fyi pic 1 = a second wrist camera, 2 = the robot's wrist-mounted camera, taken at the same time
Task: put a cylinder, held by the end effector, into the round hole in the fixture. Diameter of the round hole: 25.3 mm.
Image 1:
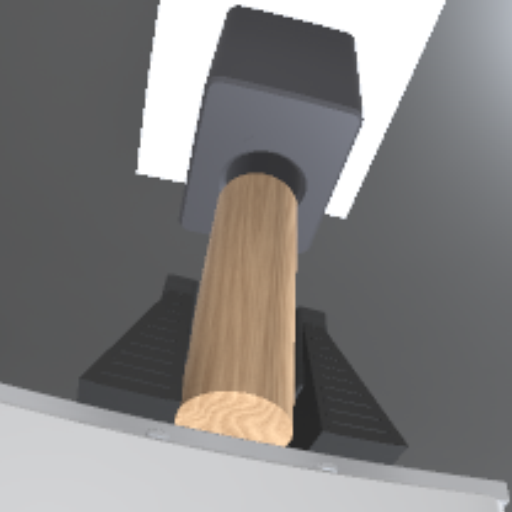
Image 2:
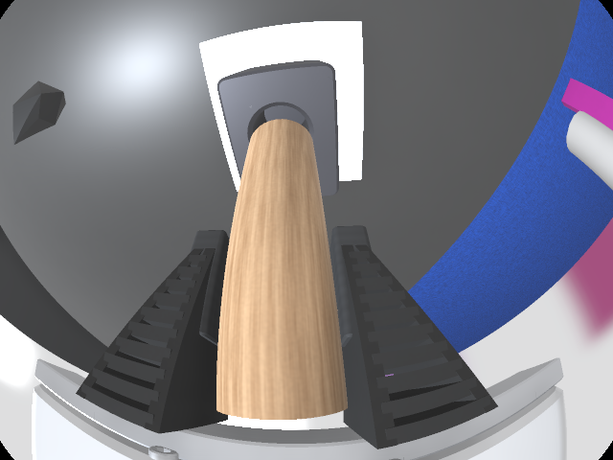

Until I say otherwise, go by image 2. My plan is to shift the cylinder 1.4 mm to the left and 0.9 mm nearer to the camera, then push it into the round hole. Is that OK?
No. Tilt the cylinder's back end 4 degrees to the left and 8 degrees nearer to the camera, pivoting on its tip. Then make that move, and slide it straight in.
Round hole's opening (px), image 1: [262, 185]
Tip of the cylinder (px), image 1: [257, 207]
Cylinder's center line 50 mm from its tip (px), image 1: [245, 317]
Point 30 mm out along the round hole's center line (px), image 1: [255, 250]
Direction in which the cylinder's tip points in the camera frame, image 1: [0.04, -0.68, 0.73]
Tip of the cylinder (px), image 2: [281, 147]
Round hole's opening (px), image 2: [280, 134]
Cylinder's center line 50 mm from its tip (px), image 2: [278, 261]
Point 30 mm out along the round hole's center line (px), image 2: [274, 165]
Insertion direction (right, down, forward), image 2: [-0.03, -0.69, 0.73]
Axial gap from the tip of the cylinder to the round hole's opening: 12.9 mm
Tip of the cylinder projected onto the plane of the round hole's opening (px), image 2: [283, 136]
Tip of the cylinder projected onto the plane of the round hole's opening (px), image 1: [260, 181]
